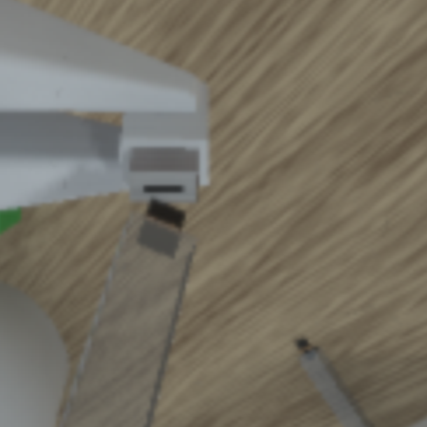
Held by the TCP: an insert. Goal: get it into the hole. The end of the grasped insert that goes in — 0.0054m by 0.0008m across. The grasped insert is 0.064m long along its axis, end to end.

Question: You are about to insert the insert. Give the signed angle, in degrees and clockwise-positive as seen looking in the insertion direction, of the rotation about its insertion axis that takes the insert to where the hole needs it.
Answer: -21.6°
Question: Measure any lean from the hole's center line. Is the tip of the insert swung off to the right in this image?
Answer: Yes.
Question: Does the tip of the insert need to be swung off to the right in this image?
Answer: No.
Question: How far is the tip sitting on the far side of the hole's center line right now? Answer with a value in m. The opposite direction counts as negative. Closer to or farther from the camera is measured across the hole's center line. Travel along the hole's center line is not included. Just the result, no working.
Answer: -0.0011
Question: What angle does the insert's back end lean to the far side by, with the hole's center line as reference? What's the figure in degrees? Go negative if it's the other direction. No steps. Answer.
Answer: +5.7
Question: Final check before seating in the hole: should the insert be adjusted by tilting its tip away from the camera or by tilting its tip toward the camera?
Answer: It should be adjusted by tilting its tip 5.7° away from the camera.
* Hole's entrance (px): [164, 188]
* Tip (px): [168, 206]
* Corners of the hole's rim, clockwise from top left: [143, 184], [184, 185], [184, 192], [143, 192]
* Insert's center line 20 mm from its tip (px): [138, 310]
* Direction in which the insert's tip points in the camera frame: [0.20, -0.61, 0.77]
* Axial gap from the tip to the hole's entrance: 0.0057 m
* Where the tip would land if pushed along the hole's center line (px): [168, 182]
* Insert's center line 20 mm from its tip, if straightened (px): [165, 301]
